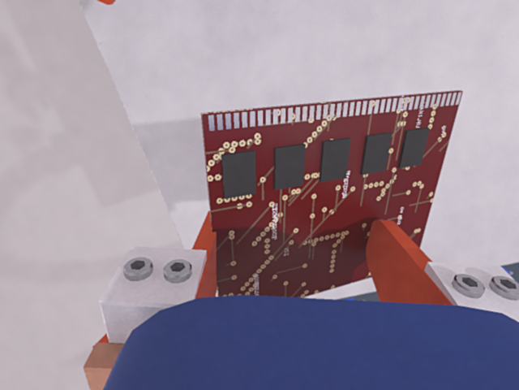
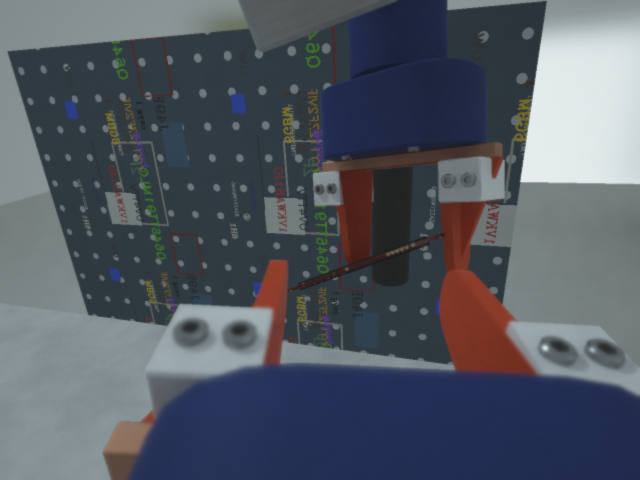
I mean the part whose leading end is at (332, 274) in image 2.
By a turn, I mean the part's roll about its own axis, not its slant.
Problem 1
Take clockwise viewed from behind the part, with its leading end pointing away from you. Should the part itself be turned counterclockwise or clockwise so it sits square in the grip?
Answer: Counterclockwise
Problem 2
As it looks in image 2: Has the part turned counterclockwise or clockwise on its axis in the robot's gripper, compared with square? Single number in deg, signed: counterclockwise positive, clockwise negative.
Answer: 20.7
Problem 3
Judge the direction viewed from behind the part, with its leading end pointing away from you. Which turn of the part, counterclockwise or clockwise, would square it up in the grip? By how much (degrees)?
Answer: Counterclockwise, 20.7 degrees
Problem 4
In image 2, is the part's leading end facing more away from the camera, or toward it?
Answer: Toward
